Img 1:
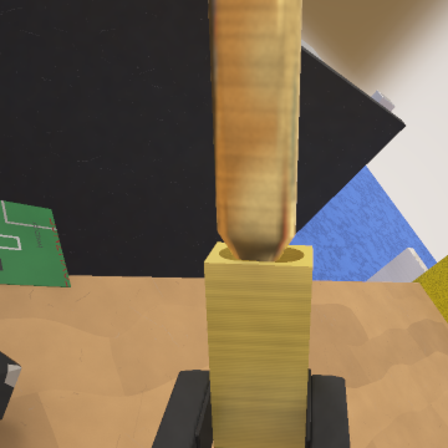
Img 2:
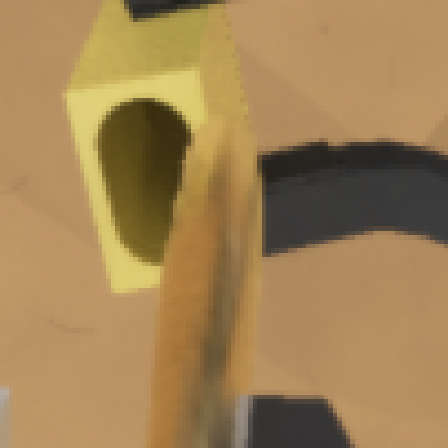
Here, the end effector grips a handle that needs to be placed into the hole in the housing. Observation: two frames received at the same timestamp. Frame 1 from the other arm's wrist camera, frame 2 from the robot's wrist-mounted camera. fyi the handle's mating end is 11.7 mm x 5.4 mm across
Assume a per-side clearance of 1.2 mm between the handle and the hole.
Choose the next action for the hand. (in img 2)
Twist the handle 7° anticlockwise, as seen from its tail end. Move the handle 5.6 mm to the left and 2.2 mm further from the camera. Then slide it straight in.
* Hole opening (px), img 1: (261, 253)
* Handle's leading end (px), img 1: (256, 257)
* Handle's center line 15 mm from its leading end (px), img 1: (255, 154)
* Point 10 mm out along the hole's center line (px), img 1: (261, 192)
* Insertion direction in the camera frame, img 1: [-0.03, 0.93, 0.37]
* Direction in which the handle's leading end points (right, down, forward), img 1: [-0.03, 0.93, 0.37]
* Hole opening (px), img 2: (153, 183)
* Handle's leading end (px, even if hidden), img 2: (228, 176)
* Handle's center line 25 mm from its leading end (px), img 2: (214, 277)
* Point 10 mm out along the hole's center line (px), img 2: (144, 220)
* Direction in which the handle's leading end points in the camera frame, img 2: [-0.04, -0.38, 0.92]
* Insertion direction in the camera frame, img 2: [-0.04, -0.38, 0.92]
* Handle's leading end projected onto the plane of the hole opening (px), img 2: (229, 171)
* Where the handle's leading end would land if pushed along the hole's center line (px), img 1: (256, 266)
